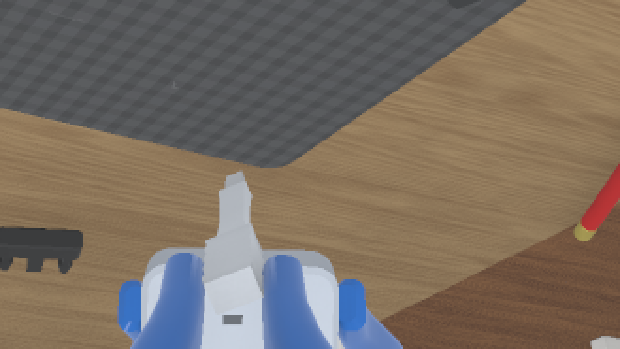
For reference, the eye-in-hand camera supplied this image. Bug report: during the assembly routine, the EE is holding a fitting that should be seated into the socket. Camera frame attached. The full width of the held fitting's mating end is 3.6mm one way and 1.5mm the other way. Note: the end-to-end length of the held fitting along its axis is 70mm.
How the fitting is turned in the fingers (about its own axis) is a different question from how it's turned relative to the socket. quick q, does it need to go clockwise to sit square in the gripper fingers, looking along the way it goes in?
yes
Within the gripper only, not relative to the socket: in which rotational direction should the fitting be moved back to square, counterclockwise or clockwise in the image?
Clockwise
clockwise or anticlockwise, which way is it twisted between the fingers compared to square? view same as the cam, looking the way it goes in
anticlockwise
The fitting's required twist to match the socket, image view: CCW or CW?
CW
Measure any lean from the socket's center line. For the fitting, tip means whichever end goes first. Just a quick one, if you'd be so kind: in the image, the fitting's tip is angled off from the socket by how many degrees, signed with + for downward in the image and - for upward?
-4°
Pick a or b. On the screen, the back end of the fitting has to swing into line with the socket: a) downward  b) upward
b
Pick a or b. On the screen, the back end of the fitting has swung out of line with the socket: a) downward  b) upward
a
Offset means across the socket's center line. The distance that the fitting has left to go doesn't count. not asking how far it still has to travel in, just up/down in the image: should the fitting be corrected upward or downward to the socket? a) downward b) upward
a
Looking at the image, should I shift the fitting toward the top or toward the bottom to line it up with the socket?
Shift it toward the bottom of the image.
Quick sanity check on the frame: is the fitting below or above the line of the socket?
Above
